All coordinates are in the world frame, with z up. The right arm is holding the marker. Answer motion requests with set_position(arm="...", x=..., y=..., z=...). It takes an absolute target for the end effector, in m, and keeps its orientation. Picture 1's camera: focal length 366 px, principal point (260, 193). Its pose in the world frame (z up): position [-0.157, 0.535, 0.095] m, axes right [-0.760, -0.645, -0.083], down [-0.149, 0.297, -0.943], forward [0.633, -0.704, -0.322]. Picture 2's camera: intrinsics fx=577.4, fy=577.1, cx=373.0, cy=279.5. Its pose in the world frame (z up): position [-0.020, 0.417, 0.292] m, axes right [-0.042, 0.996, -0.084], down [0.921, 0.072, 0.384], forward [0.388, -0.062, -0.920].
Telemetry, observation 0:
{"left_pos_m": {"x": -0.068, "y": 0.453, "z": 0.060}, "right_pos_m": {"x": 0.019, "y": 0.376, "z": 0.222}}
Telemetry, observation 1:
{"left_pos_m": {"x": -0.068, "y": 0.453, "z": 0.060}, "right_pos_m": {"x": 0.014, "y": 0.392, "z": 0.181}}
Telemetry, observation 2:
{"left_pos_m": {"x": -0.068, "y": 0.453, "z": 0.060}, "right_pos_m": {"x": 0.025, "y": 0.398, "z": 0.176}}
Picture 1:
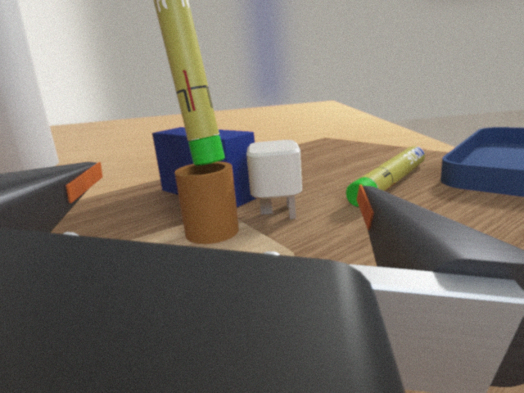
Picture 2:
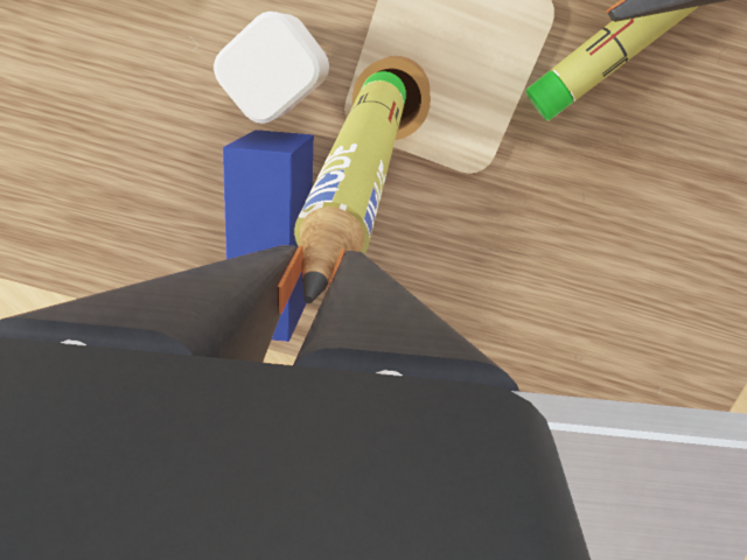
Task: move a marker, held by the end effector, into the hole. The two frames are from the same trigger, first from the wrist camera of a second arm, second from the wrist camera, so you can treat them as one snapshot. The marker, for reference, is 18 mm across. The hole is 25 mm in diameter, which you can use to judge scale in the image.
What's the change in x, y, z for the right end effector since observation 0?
{"x": 0.006, "y": 0.022, "z": -0.046}

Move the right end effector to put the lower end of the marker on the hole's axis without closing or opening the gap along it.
set_position(arm="right", x=0.028, y=0.401, z=0.176)

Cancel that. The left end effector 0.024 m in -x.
set_position(arm="left", x=-0.092, y=0.453, z=0.060)
